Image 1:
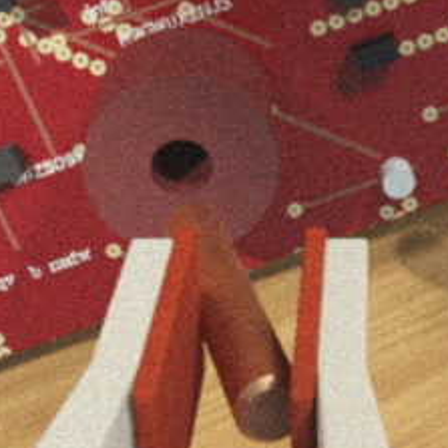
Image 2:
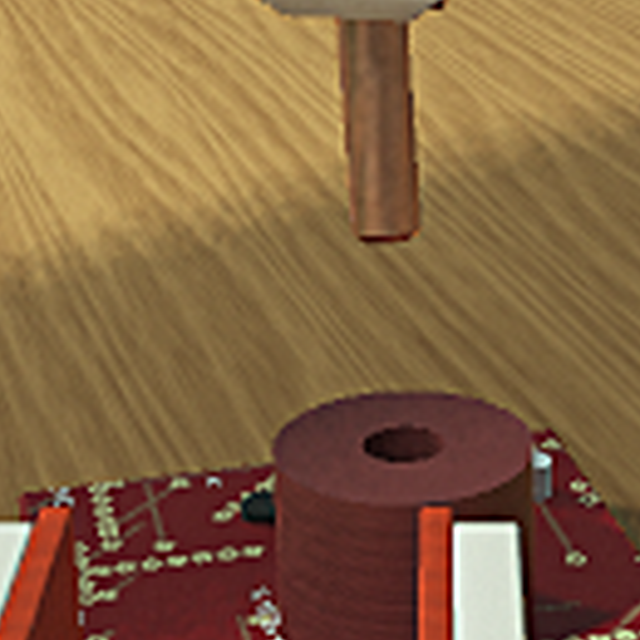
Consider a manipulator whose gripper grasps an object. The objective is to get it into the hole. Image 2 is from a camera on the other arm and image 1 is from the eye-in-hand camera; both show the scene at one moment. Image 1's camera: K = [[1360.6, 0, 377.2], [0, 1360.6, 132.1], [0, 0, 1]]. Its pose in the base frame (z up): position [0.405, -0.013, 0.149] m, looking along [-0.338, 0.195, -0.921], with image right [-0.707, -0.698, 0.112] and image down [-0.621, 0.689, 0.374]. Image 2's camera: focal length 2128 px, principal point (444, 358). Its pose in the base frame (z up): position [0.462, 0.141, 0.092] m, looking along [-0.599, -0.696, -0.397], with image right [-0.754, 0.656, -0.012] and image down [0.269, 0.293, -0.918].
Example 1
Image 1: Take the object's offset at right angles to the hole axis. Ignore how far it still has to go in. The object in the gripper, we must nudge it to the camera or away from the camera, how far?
Away from the camera, 1.1 mm.
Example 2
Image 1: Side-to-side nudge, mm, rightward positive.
-1.2 mm
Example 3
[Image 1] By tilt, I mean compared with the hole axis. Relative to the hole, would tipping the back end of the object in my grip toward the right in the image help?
No
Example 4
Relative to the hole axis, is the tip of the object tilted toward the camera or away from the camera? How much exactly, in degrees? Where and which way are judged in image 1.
away, 5°
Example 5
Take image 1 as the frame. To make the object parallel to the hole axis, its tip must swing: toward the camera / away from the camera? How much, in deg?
toward, 5°
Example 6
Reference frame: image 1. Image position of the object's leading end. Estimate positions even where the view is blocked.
(192, 227)
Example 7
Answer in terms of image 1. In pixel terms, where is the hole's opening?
(181, 167)
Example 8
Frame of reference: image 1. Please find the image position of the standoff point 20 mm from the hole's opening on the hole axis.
(176, 259)
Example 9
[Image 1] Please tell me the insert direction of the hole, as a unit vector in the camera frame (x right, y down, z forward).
[-0.11, -0.37, 0.92]
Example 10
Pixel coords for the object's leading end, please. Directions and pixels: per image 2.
(387, 238)
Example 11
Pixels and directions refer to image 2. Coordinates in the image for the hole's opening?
(403, 444)
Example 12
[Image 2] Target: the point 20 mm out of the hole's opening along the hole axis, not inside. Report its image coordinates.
(398, 189)
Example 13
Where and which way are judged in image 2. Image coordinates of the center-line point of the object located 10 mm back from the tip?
(377, 100)
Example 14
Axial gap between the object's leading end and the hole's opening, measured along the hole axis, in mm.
15.8 mm
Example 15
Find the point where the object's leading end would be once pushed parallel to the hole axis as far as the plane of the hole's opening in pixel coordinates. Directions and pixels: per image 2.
(392, 436)
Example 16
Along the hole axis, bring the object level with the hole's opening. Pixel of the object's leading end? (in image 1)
(194, 157)
